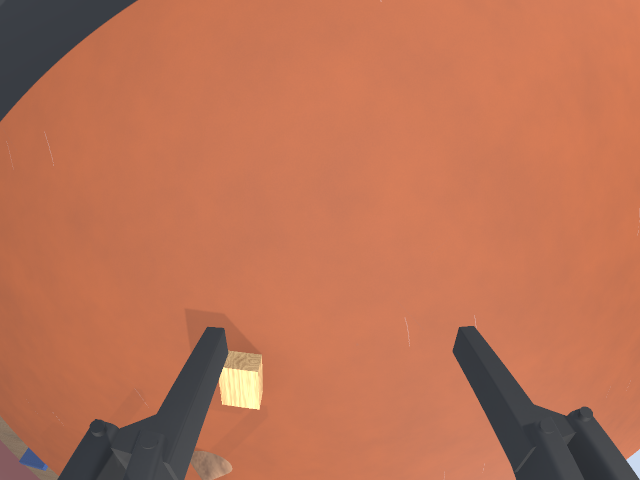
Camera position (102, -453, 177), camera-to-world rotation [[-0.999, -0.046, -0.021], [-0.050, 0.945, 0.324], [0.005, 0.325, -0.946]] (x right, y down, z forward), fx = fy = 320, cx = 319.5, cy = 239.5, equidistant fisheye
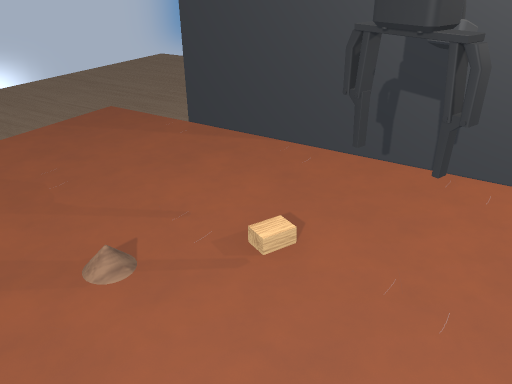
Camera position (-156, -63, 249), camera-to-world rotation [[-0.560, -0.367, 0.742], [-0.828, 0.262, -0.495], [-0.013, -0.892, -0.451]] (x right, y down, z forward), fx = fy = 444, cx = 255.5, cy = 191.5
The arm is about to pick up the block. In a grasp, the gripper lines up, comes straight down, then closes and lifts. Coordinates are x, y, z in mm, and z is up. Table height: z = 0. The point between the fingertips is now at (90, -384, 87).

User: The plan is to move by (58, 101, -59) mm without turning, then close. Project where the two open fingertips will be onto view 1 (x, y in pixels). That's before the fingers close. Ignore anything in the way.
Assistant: (183, 394) and (300, 404)

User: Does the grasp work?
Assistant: No.

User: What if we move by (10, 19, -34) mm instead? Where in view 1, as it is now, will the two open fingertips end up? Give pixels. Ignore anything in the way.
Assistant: (227, 329) and (401, 331)

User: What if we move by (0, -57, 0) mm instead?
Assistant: (215, 179) and (490, 187)
